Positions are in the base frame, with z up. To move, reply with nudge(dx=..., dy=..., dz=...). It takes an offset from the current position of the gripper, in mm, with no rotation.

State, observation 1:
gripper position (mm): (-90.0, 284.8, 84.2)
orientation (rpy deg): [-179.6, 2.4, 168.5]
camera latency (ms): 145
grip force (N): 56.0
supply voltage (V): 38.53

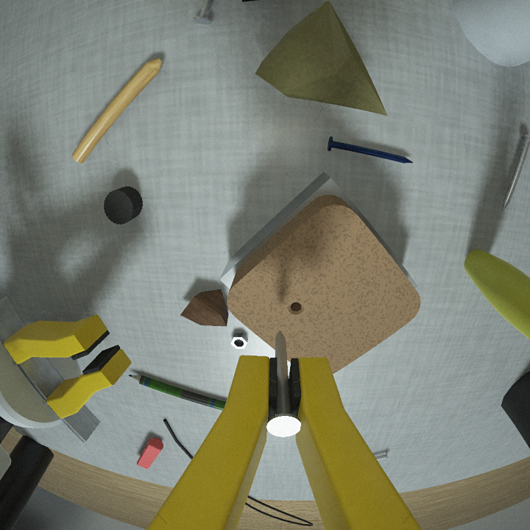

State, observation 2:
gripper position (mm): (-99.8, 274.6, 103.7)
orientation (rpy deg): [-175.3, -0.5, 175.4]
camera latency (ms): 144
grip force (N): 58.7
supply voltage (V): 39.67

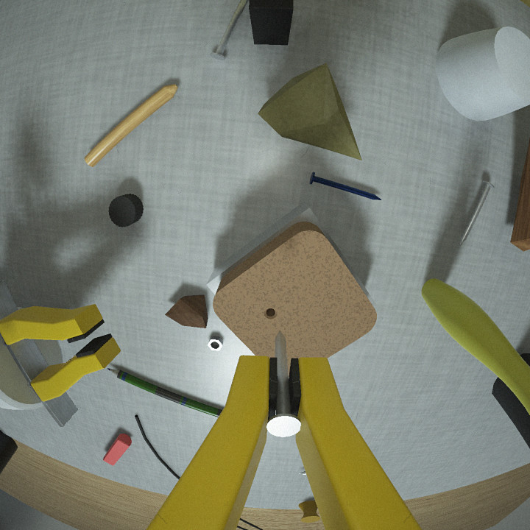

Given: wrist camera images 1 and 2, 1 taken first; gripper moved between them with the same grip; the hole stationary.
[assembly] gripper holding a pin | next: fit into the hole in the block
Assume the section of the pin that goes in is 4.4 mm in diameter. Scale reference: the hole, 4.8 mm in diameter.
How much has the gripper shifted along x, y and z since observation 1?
(-9.8, -10.2, 19.5)
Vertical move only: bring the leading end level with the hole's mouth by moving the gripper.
nudge(dx=0.0, dy=0.0, dz=-27.9)
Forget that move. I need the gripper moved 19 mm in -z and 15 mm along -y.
nudge(dx=0.0, dy=-15.0, dz=-19.0)
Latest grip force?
58.7 N
